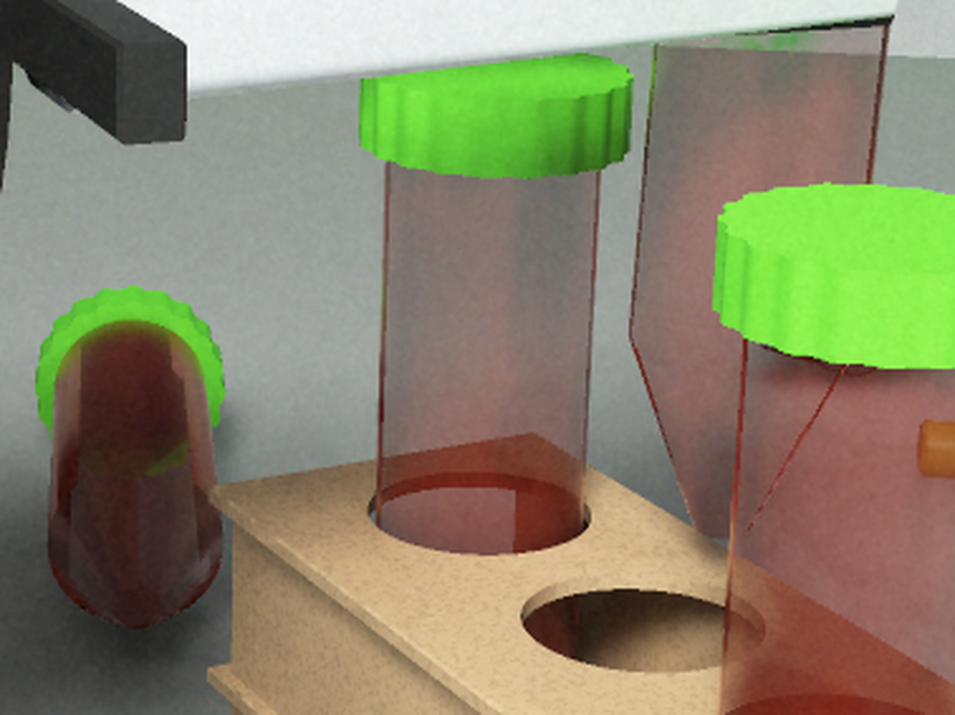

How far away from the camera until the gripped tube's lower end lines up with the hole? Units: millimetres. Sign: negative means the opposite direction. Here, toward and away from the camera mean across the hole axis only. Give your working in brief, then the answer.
Bottom at (721, 528), hole at (643, 620)
Gap along the axis ≈ 6.3 mm
Pushed straight in, it lands at (717, 575)
Its miss has a component of 50.8 px away from the camera
Scale that way ≈ 3.19 px/mm
Offset = 50.8 / 3.19 = 15.9 mm
Answer: -15.9

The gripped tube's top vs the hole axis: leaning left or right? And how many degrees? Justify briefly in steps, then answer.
Bottom at (721, 528)
50 mm back along its center line: (760, 144)
If it were straight, that would be at (747, 142)
The difference has a component of 13.1 px right
At about 8.35 px/mm, that's 13.1 / 8.35 = 1.6 mm
Its top leans asin(1.6 / 50) = 2° that way, so its bottom points left
Answer: 2° right
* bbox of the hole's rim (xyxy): [521, 572, 766, 673]
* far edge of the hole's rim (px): (647, 573)
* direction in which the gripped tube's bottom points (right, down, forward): [-0.07, 0.95, 0.32]
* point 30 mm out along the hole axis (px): (657, 386)
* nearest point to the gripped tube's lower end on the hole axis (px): (646, 572)
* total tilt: 2°
